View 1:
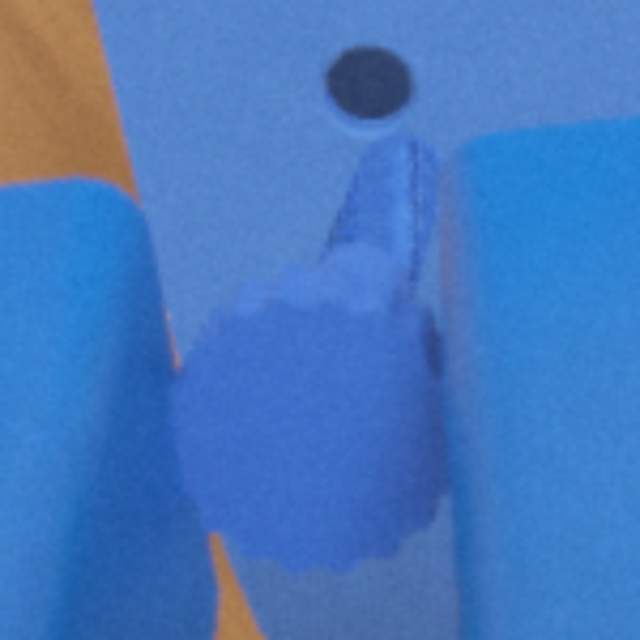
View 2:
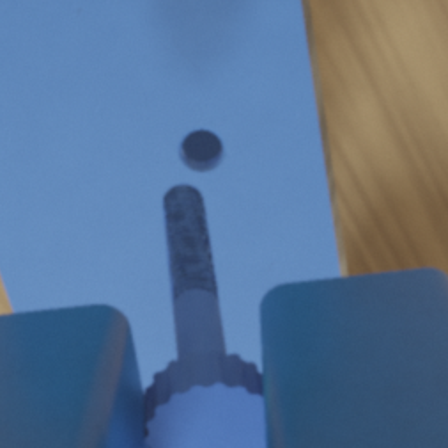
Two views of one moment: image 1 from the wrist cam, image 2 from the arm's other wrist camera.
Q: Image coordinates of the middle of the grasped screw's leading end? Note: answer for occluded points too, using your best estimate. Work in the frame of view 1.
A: (401, 175)
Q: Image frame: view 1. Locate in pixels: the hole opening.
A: (367, 91)
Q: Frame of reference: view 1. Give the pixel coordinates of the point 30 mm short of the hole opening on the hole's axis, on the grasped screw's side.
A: (327, 366)
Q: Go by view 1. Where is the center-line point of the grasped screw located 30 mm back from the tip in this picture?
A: (315, 426)
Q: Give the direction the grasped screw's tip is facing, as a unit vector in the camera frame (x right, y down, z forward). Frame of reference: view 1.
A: [0.06, -0.31, 0.95]
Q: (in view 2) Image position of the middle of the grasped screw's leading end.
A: (182, 201)
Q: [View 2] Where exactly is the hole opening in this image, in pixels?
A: (202, 150)
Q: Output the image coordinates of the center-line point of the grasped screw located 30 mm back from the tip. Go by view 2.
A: (210, 423)
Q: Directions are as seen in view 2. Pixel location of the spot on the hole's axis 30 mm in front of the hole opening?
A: (210, 304)
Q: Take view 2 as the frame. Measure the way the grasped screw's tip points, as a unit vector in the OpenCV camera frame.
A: [-0.13, -0.64, 0.76]
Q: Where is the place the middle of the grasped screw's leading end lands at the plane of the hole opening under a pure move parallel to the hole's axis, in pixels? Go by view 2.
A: (182, 151)
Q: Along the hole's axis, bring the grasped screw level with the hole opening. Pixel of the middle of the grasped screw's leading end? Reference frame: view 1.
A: (410, 89)
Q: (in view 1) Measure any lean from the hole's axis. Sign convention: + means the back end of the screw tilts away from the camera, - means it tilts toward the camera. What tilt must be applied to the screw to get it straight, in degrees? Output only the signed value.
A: +6
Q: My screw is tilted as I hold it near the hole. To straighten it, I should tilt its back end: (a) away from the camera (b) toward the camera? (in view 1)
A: a
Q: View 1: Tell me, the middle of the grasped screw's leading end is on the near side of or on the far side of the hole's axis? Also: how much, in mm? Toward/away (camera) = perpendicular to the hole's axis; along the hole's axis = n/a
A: Near side, 0.4 mm
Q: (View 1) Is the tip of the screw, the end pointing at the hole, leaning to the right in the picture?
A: Yes
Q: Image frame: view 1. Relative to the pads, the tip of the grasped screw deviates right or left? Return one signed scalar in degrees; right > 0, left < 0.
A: +4
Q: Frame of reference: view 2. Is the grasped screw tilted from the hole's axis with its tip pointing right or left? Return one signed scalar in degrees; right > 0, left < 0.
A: -3
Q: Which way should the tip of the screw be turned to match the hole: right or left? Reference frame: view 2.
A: Right
